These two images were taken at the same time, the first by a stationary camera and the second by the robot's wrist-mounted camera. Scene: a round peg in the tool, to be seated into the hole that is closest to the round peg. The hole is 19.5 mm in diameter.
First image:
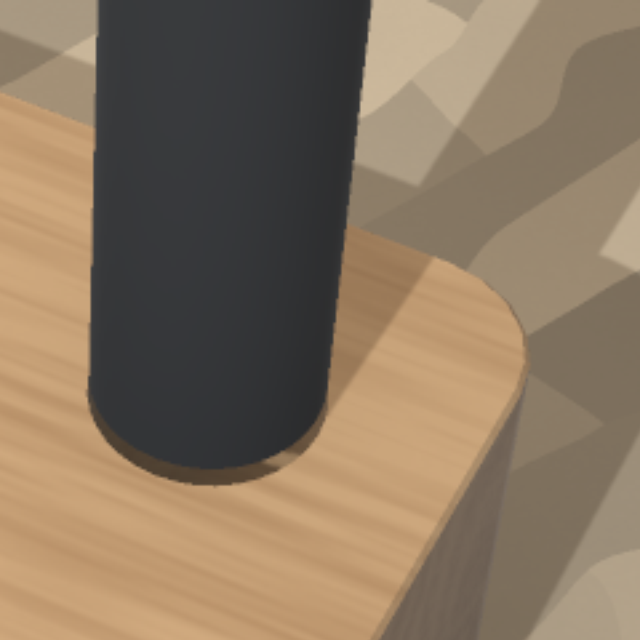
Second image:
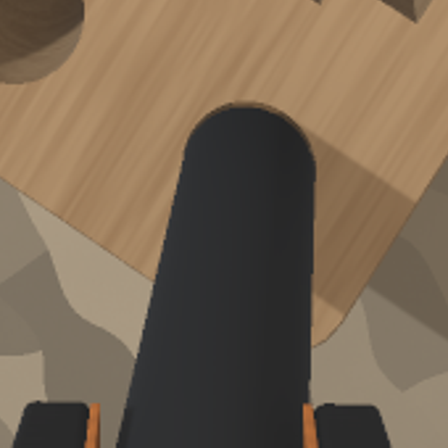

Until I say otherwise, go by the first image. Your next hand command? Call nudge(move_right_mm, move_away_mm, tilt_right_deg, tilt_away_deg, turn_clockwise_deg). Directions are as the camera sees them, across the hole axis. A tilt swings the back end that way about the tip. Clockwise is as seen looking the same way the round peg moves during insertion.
nudge(0.1, 0.0, 0, 0, 0)
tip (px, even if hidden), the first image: (207, 390)
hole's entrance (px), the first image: (208, 392)
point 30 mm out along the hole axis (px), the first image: (226, 121)
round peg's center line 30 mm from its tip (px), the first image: (225, 120)
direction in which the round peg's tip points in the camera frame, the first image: [-0.03, 0.59, 0.80]
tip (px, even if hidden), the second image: (248, 168)
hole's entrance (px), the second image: (249, 168)
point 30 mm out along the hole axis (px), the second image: (236, 271)
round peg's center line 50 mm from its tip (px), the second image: (224, 360)
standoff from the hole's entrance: 0 mm
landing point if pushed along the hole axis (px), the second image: (249, 168)
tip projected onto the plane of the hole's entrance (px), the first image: (207, 392)
